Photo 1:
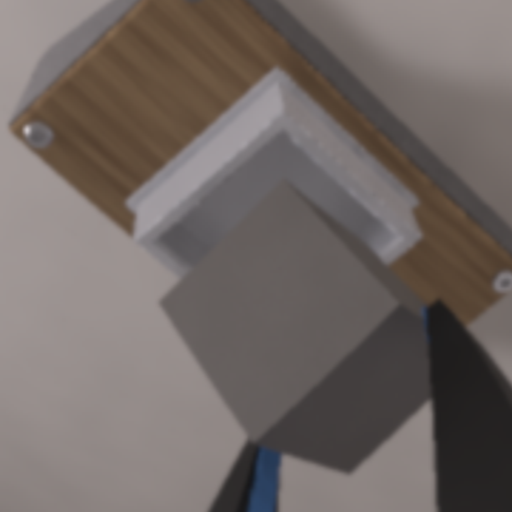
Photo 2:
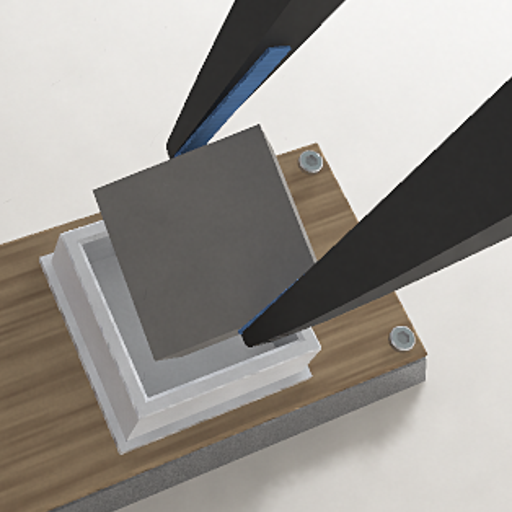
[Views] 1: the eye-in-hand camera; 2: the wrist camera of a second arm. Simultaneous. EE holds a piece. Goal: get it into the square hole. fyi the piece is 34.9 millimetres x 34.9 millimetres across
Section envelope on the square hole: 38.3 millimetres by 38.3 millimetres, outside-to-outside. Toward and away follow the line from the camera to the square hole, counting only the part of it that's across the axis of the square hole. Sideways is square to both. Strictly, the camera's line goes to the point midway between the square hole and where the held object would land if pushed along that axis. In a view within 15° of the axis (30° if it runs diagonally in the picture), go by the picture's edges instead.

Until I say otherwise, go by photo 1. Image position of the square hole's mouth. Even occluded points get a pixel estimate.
x=279, y=242
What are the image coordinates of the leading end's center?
x=268, y=272
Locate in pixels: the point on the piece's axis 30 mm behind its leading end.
x=348, y=369
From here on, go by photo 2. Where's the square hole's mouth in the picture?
x=191, y=290
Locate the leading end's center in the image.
x=227, y=252
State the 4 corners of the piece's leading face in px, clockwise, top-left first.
x=126, y=207, x=273, y=149, x=332, y=298, x=182, y=356
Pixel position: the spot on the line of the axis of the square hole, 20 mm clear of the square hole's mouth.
x=210, y=256
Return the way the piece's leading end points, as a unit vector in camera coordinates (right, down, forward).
[0.11, 0.16, 0.98]
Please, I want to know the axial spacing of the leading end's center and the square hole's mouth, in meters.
0.0175 m
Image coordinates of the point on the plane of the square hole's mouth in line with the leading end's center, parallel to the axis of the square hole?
x=210, y=282
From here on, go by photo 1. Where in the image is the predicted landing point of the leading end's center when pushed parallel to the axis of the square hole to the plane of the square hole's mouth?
x=262, y=229
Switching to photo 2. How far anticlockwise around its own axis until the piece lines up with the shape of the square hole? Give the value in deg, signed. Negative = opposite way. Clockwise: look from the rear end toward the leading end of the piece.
3
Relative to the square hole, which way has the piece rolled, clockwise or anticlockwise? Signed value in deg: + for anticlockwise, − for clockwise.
-3
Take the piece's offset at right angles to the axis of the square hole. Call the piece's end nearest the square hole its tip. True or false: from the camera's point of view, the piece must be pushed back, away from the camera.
False
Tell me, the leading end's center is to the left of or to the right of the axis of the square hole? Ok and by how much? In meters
right, 0.0028 m
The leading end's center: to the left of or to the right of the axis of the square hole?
right
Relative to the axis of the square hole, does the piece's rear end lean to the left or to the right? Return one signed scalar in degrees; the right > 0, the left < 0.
-7
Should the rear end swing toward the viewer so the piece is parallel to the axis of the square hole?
no
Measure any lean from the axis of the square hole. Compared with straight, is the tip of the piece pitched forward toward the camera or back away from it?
The tip is pitched back away from the camera.
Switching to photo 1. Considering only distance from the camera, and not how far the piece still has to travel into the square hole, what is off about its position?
It is too close to the camera
